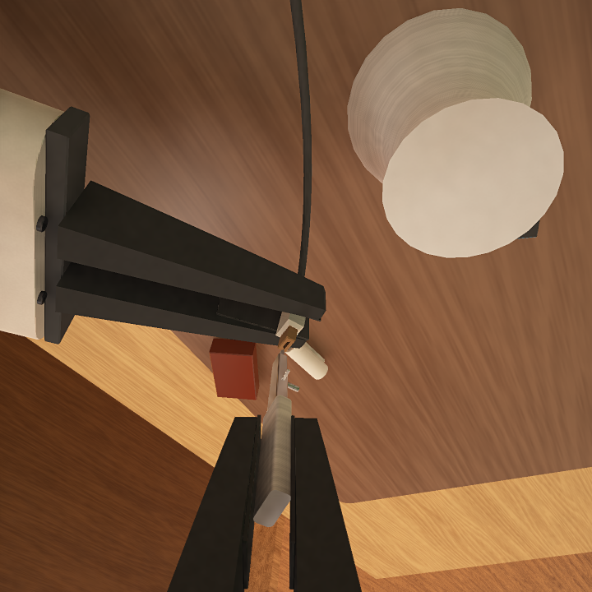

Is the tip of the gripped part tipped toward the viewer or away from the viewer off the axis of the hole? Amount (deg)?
19 deg away

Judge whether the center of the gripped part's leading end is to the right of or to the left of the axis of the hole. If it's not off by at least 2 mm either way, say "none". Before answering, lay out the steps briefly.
Tip at (280, 353), hole at (286, 345)
Gap along the axis ≈ 4.5 mm
Pushed straight in, it lands at (282, 344)
Its miss has a component of 3.6 px to the left
Scale that way ≈ 2.72 px/mm
Offset = 3.6 / 2.72 = 1.3 mm
So: none

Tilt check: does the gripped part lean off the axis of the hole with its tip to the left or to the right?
left

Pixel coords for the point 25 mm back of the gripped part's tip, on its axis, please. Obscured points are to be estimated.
(278, 393)

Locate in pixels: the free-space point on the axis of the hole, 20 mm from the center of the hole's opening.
(275, 387)

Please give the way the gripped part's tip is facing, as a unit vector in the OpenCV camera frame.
[-0.01, -0.37, 0.93]
